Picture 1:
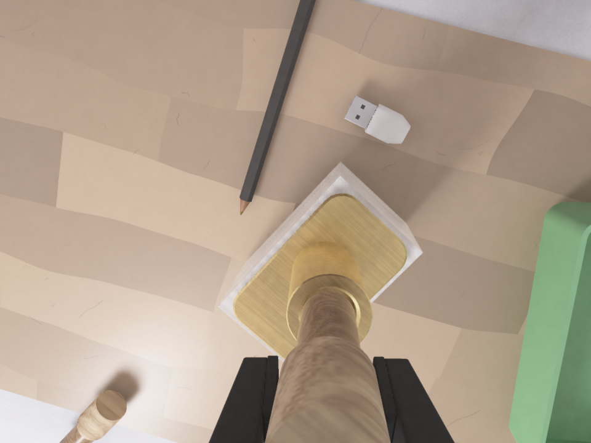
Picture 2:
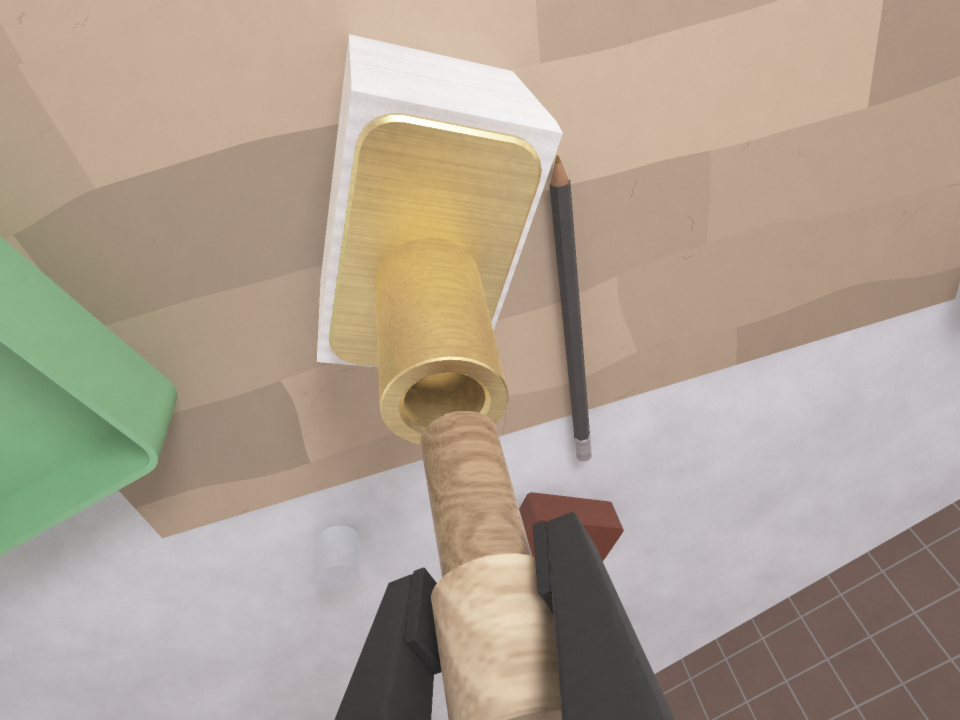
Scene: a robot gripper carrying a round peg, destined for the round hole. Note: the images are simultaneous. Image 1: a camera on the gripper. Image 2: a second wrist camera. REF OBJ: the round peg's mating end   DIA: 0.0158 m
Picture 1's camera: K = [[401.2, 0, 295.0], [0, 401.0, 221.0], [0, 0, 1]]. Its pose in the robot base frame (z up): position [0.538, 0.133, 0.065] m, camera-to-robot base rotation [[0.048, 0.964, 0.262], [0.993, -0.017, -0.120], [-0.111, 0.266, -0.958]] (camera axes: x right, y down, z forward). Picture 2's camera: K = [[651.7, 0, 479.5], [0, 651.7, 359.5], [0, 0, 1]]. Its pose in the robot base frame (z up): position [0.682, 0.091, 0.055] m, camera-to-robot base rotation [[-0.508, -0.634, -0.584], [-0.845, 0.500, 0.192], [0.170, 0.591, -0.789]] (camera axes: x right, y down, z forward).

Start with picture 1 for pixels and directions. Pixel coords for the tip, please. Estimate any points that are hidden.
(328, 314)
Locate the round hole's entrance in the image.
(329, 315)
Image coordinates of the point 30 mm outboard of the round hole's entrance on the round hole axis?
(335, 367)
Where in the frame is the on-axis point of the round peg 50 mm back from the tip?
(327, 428)
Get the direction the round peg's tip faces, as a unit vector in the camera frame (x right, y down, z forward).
[0.08, -0.17, 0.98]
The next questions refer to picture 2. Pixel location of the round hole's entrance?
(445, 405)
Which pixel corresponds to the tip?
(457, 430)
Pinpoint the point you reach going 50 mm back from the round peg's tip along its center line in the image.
(511, 677)
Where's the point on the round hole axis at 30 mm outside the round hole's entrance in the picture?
(462, 529)
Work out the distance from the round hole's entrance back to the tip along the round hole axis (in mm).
5.4 mm
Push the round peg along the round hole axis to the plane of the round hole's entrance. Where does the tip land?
(454, 411)
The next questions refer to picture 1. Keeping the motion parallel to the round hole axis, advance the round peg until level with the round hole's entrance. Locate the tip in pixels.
(327, 307)
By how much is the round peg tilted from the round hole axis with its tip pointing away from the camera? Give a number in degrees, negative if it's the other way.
1
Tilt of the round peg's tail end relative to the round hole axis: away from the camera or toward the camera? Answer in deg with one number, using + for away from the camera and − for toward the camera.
-1
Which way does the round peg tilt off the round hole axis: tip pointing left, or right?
Right
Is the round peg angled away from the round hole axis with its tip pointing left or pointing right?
Right
